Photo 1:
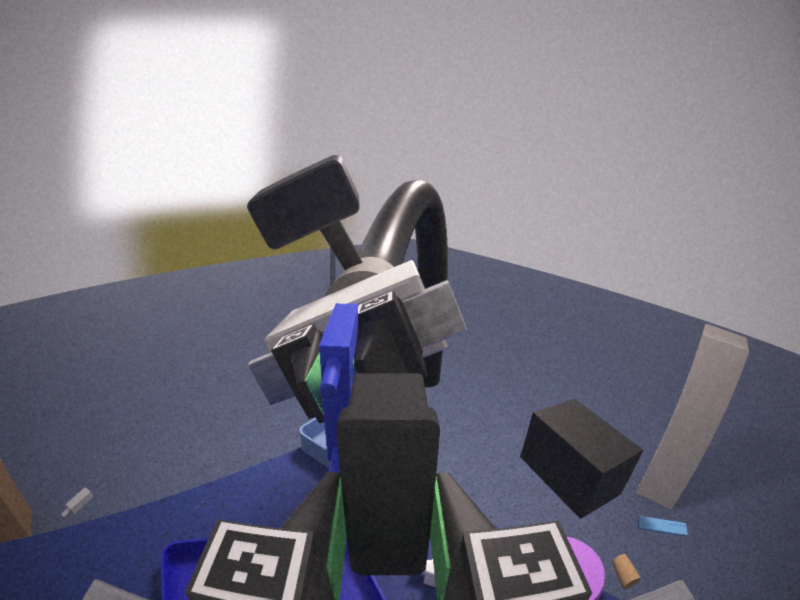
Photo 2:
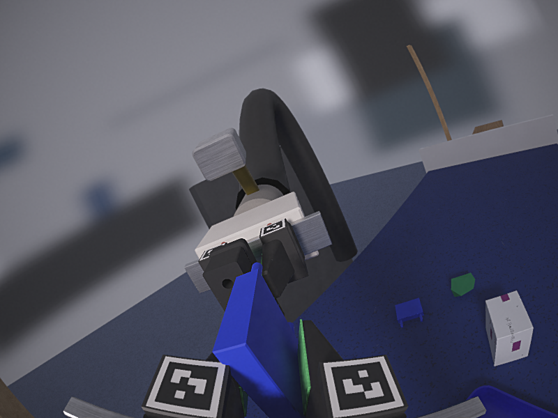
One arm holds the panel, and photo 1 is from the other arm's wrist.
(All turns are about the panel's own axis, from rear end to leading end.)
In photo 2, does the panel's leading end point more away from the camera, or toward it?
Away

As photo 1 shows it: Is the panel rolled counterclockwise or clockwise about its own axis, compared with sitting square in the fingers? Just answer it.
Clockwise
